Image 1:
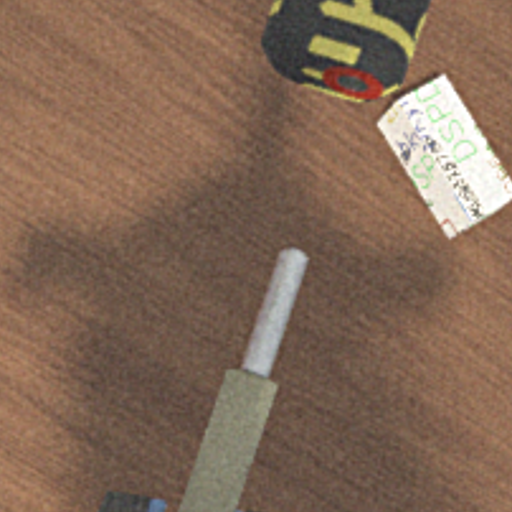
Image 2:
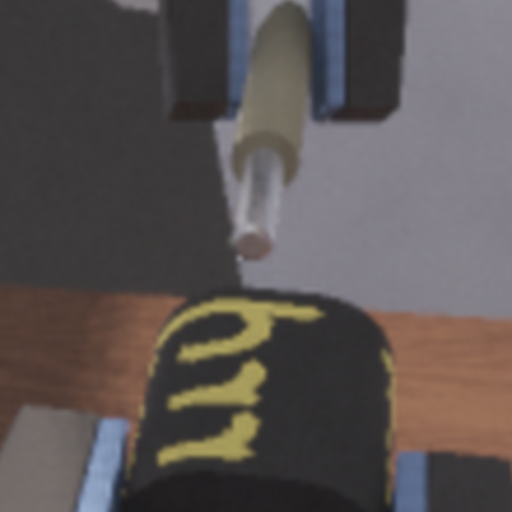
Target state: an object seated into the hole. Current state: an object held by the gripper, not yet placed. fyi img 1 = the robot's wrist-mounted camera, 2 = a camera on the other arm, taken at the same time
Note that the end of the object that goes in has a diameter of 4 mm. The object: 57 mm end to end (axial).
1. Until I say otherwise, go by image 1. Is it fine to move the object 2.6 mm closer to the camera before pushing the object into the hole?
Yes. It's already straight, so go ahead.
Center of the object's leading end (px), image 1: (295, 251)
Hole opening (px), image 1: (352, 83)
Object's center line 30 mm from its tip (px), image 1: (223, 463)
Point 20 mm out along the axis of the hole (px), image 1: (304, 224)
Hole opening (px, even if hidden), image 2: (232, 350)
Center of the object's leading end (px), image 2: (251, 245)
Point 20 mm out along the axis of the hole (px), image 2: (251, 237)
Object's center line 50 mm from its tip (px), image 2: (284, 41)
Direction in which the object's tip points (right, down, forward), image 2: [-0.13, 0.53, -0.84]
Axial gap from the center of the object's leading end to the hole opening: 23.2 mm
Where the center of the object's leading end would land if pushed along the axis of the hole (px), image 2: (229, 376)
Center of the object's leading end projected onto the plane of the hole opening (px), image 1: (350, 91)
